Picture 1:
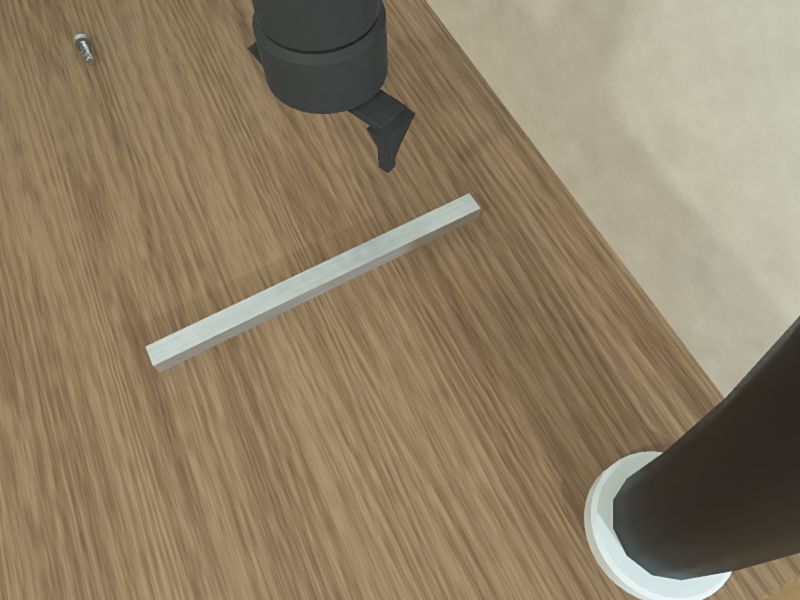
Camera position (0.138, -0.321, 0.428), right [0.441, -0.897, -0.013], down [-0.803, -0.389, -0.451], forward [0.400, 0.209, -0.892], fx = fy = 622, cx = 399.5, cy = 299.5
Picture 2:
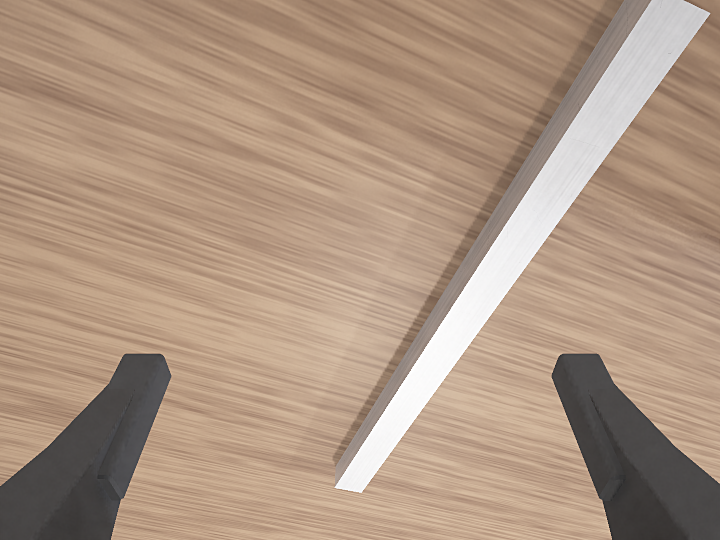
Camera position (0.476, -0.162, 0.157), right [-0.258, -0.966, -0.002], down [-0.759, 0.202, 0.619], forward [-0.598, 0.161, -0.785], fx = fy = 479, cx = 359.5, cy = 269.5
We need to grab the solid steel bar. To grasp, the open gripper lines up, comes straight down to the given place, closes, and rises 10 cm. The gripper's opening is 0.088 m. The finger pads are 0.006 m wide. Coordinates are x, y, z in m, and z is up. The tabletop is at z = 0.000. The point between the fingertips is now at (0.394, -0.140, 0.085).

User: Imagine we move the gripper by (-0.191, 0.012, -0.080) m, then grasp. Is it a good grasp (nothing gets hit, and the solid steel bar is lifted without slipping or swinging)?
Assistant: No

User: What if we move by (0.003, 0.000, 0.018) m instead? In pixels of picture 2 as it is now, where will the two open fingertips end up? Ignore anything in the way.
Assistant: (131, 426) and (583, 426)

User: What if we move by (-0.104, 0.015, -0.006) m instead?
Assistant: (277, 536) and (512, 536)

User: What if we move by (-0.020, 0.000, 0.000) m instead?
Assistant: (208, 416) and (555, 416)

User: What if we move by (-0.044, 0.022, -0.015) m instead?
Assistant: (191, 428) and (470, 428)

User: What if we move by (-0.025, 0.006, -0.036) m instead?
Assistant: (226, 330) and (500, 330)

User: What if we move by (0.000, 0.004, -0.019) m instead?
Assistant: (176, 311) and (513, 311)

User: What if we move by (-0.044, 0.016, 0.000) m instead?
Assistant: (194, 472) and (498, 472)
